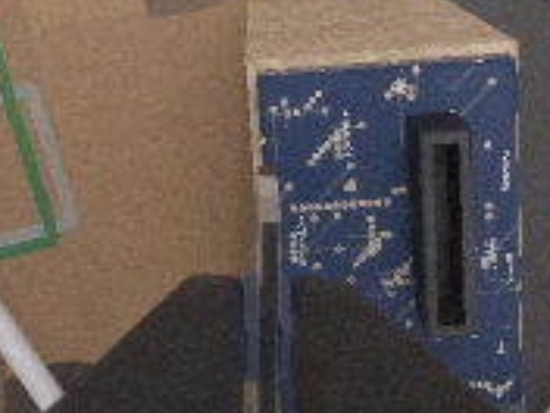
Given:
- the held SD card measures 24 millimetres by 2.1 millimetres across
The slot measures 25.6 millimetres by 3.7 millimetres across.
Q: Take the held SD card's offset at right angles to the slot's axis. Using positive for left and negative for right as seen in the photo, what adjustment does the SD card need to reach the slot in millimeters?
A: -23 mm
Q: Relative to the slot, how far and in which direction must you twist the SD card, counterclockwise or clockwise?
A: Twist it 5° counterclockwise.
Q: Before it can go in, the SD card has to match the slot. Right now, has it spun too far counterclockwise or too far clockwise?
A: clockwise
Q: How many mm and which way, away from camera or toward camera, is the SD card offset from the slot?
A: 9 mm toward the camera.
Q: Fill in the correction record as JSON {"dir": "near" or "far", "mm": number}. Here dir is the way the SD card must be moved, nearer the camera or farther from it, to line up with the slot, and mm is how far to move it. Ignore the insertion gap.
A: {"dir": "far", "mm": 9}
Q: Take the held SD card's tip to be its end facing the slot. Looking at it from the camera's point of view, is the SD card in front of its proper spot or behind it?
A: front
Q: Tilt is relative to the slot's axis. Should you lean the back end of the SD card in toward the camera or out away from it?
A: away
